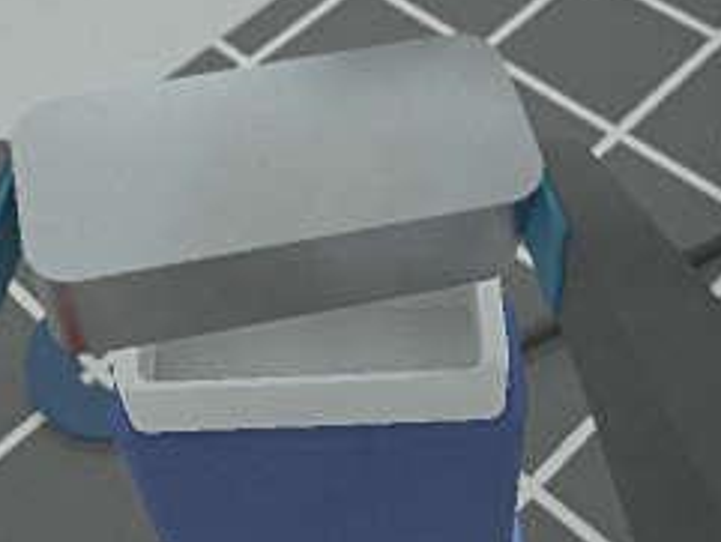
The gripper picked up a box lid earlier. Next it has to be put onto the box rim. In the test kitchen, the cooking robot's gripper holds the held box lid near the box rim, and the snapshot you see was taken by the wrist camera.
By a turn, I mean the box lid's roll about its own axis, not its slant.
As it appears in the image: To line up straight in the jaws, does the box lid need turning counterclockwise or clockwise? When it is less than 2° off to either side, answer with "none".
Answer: Clockwise
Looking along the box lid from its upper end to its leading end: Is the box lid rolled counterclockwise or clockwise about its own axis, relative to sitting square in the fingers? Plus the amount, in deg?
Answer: Counterclockwise, 12°
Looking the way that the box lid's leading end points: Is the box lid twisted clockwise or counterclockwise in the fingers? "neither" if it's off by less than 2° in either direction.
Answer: Counterclockwise
